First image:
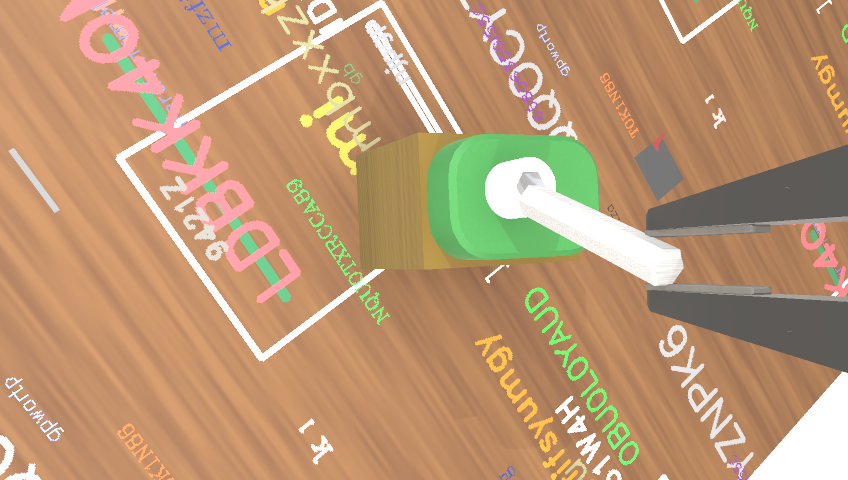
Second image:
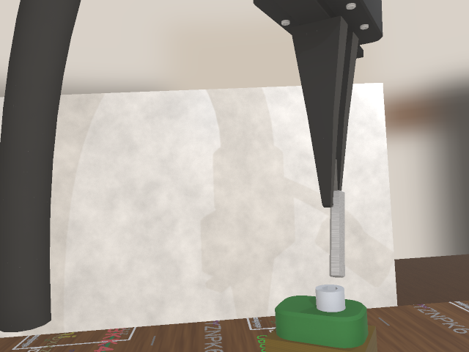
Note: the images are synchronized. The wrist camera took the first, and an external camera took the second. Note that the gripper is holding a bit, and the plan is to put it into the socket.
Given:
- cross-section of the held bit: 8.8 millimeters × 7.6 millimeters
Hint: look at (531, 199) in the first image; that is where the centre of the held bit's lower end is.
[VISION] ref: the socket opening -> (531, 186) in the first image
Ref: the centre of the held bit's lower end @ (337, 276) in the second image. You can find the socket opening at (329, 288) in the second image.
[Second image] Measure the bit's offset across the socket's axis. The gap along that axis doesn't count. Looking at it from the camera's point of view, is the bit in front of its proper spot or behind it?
behind
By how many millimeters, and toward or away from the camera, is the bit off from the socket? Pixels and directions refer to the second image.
2.7 mm away from the camera.
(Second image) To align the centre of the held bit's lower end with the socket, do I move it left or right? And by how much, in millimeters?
4.4 mm left
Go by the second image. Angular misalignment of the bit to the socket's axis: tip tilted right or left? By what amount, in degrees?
3.9° left
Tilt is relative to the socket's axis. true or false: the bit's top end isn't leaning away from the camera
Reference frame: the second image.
false
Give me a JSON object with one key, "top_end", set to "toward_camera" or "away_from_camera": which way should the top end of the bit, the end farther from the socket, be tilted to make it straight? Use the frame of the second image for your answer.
{"top_end": "toward_camera"}
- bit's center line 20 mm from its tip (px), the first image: (579, 223)
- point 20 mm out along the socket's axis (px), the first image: (577, 179)
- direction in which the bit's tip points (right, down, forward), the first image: [-0.43, -0.32, 0.85]
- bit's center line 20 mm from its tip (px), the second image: (337, 241)
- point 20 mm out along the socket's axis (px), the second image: (327, 251)
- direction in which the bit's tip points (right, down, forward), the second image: [-0.09, 0.94, -0.34]
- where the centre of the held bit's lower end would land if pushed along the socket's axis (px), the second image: (337, 286)
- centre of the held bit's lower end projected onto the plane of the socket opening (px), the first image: (520, 201)
